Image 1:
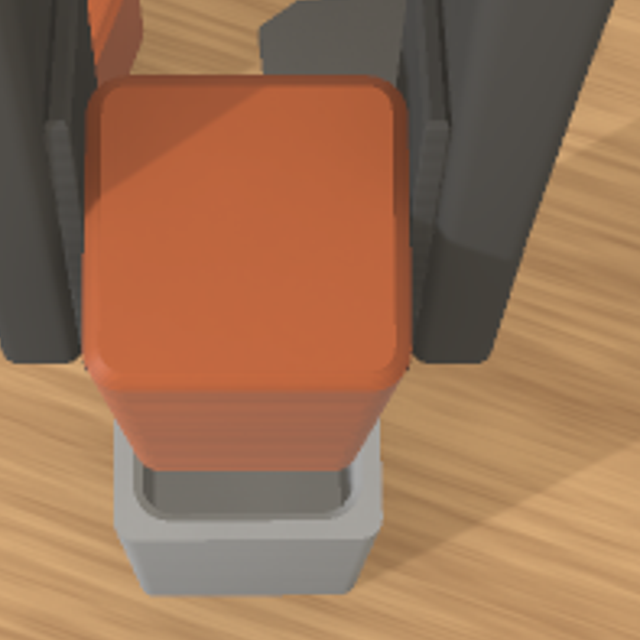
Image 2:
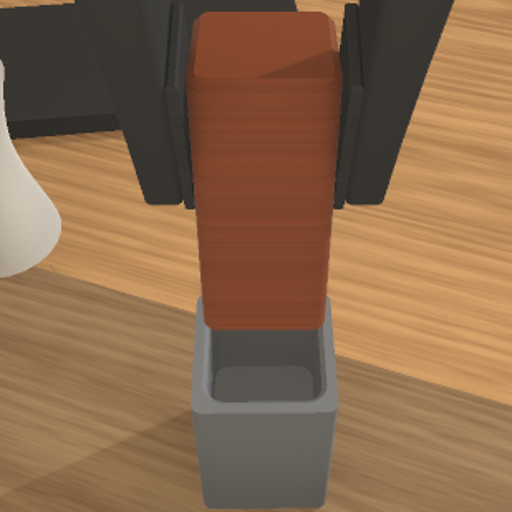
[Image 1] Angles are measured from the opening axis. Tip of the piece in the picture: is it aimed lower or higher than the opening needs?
higher
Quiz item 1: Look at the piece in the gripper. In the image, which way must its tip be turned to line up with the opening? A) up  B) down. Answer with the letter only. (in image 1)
B
